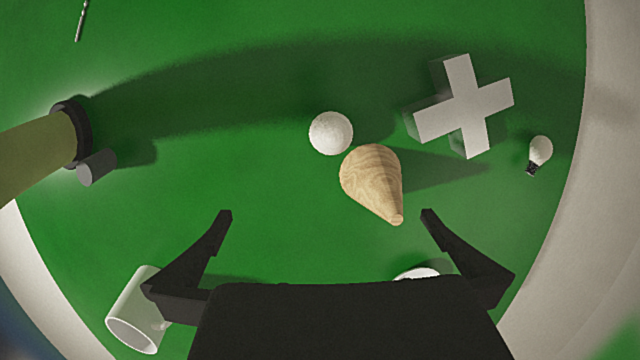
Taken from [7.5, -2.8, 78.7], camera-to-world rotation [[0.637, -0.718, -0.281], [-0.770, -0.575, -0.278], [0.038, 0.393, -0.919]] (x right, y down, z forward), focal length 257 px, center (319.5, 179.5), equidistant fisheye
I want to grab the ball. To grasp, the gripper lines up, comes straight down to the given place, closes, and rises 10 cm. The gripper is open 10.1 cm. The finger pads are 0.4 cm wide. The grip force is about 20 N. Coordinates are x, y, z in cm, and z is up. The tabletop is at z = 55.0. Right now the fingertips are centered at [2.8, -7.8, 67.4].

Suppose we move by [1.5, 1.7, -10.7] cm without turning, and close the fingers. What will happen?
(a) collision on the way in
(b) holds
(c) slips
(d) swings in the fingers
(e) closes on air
b
